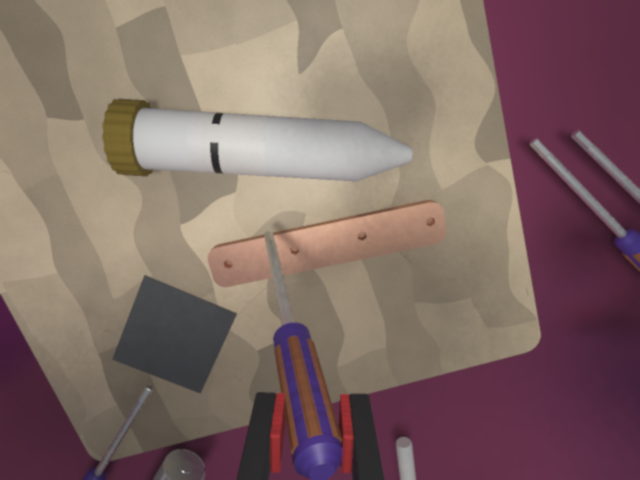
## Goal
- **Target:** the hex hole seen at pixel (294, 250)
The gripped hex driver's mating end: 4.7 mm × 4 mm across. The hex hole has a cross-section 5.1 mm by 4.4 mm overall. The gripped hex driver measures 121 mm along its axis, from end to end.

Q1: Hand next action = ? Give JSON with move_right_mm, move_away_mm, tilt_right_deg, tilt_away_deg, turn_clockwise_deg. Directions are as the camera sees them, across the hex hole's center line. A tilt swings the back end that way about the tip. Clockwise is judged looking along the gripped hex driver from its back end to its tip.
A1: {"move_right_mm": 14.4, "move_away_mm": 9.4, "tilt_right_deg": -14, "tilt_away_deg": -7, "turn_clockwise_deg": -14}
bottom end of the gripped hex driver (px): [268, 234]
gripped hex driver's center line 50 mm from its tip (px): [281, 294]
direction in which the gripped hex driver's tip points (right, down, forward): [-0.21, -0.44, 0.87]
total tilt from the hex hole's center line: 16.1 deg
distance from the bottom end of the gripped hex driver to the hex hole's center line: 17 mm
